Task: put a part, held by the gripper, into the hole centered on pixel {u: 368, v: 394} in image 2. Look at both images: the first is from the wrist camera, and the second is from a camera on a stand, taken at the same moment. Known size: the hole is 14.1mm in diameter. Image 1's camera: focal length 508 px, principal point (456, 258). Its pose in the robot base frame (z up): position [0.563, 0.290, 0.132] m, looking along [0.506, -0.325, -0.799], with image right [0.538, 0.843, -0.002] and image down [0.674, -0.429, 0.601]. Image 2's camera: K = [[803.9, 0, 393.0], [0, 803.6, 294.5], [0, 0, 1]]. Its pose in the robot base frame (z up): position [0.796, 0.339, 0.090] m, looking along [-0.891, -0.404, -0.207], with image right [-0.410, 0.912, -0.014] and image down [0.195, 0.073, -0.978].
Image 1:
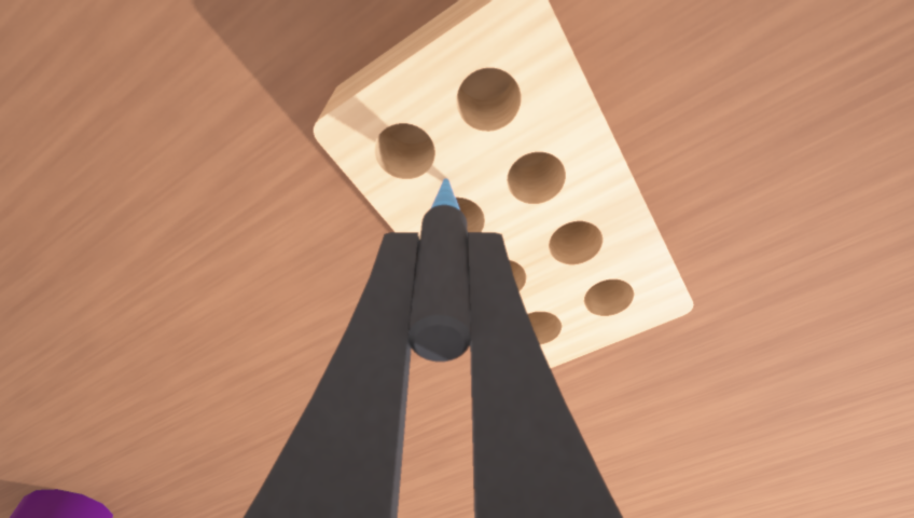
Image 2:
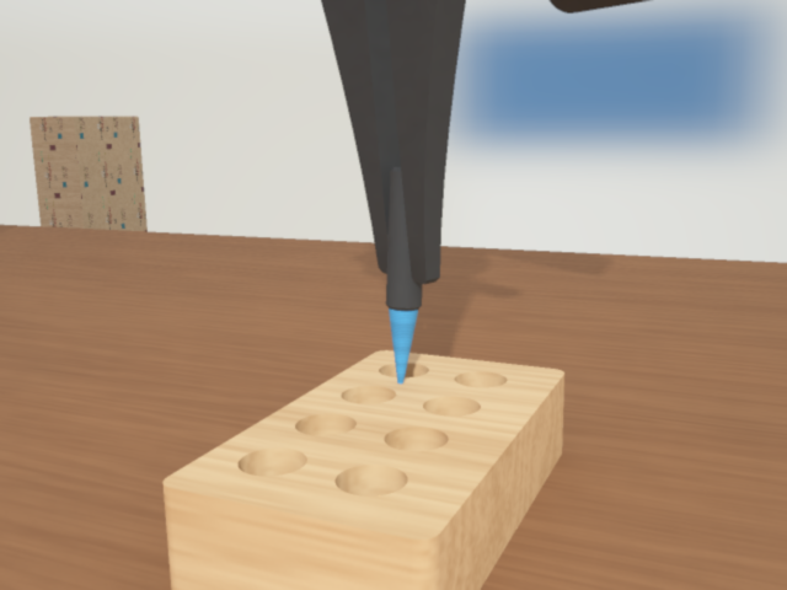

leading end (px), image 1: (446, 181)
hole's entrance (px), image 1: (457, 221)
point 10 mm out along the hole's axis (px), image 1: (457, 244)
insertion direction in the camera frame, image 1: [0.00, -0.60, 0.80]
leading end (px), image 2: (400, 383)
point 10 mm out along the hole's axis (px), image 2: (367, 356)
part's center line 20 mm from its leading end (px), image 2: (403, 308)
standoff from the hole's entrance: 0.2 mm
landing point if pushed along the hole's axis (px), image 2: (400, 383)
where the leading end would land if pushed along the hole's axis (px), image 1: (446, 180)
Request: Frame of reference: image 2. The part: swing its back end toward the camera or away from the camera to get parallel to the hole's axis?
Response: toward
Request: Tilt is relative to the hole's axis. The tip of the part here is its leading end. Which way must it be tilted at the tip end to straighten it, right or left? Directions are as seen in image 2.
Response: right
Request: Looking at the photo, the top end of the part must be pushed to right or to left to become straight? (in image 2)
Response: left
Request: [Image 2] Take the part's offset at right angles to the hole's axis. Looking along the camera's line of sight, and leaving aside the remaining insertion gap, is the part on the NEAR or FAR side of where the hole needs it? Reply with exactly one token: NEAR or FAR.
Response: FAR
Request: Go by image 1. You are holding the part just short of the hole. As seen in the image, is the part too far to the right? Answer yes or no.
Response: No
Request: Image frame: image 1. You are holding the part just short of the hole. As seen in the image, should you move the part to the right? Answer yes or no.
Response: Yes
